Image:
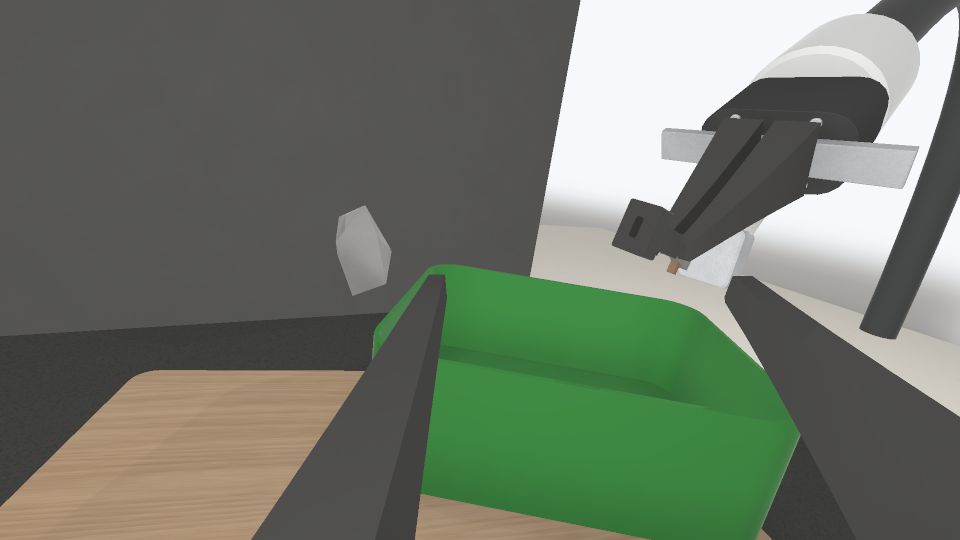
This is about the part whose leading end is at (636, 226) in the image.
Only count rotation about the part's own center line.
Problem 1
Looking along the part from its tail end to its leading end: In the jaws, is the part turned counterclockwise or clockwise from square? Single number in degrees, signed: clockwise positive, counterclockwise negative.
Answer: -4

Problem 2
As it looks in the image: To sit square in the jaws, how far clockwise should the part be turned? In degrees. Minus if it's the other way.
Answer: -4

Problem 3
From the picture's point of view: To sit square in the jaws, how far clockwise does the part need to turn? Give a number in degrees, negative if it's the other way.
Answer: -4

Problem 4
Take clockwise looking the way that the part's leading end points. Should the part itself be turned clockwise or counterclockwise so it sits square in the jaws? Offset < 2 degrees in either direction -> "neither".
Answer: Clockwise
